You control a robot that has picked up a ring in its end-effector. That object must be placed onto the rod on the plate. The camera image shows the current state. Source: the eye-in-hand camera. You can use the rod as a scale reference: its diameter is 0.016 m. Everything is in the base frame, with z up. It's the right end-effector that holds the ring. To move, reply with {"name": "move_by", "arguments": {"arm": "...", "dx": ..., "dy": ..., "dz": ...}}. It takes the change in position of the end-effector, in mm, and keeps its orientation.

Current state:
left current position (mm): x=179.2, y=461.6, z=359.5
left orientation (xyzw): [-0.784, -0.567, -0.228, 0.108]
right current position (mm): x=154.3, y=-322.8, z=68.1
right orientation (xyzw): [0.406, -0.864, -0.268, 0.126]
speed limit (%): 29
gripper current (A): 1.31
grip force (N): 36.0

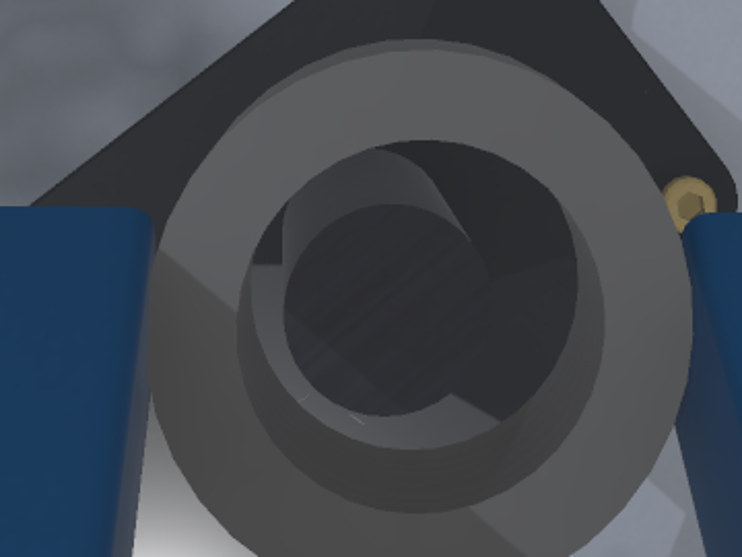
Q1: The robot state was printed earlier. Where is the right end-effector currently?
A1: x=154.3, y=-322.8, z=68.1
